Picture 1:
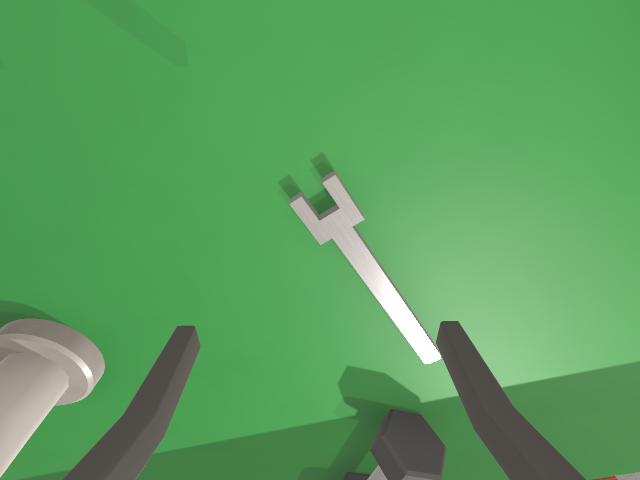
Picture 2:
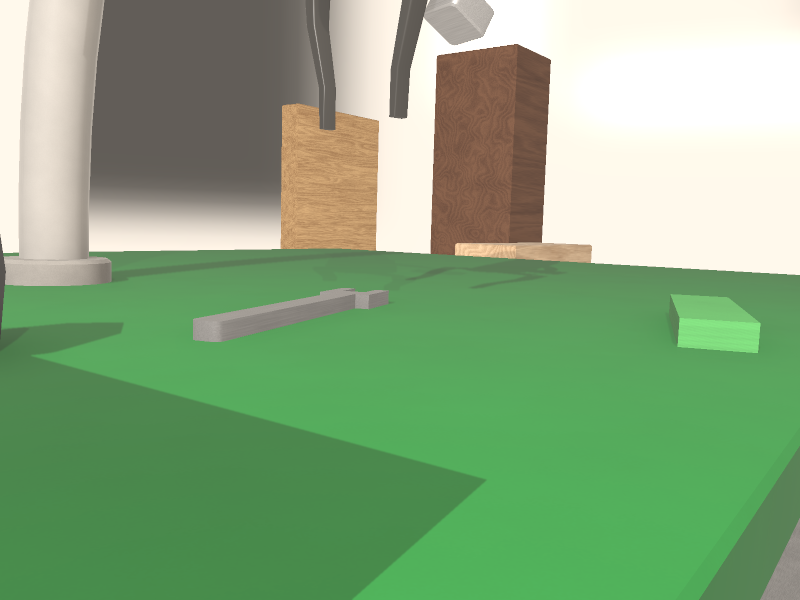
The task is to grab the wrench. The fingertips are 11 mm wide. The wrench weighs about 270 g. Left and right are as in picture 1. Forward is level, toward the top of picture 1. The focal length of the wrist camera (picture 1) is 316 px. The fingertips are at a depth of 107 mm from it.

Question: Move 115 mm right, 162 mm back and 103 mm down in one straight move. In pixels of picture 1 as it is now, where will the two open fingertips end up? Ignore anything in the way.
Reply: (402, 381) and (494, 380)

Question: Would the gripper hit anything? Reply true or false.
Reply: false

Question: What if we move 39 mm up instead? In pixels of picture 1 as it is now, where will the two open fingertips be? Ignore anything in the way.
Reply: (143, 465) and (495, 457)

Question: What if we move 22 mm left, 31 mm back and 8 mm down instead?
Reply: (166, 378) and (364, 374)

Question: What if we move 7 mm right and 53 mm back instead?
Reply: (237, 428) and (430, 424)

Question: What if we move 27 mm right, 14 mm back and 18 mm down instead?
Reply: (285, 328) and (483, 325)
